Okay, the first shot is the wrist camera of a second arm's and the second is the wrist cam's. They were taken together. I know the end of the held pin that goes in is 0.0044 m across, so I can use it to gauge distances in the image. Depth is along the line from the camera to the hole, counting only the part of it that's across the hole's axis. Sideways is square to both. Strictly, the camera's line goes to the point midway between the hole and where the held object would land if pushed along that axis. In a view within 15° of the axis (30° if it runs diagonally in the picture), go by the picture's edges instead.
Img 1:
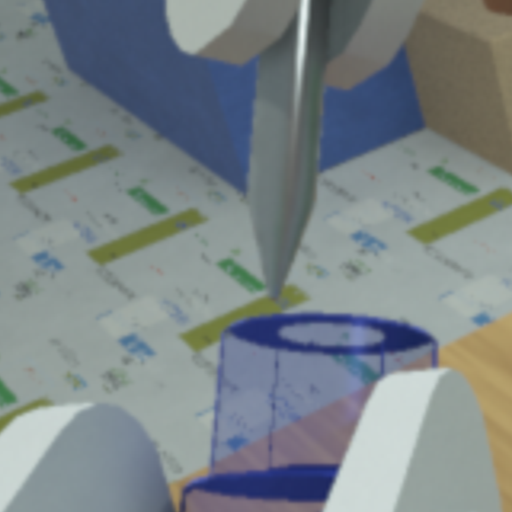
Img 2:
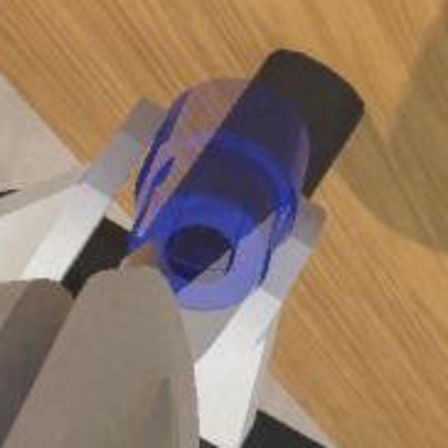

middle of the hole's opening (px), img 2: (199, 254)
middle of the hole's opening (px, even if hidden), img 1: (332, 335)
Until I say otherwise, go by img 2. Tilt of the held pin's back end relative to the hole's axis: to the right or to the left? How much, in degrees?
0.0 deg
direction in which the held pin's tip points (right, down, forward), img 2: [-0.06, -0.43, 0.90]
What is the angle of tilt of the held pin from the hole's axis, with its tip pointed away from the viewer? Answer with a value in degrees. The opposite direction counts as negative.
0.0
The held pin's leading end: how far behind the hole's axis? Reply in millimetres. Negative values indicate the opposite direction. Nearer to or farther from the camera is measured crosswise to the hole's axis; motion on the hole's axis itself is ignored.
-2
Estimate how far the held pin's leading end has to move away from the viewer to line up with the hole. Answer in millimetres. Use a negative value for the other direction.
2
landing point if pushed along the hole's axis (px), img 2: (164, 221)
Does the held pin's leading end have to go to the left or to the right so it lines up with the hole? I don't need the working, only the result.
right
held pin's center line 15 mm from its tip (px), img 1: (290, 85)
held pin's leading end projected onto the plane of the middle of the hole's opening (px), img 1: (270, 341)
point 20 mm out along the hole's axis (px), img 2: (158, 380)
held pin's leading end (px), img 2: (158, 236)
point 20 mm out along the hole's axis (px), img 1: (352, 46)
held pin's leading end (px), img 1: (273, 299)
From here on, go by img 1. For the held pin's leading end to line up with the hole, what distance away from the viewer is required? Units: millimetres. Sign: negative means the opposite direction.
-3
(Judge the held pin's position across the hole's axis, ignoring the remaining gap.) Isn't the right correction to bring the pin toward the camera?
Yes
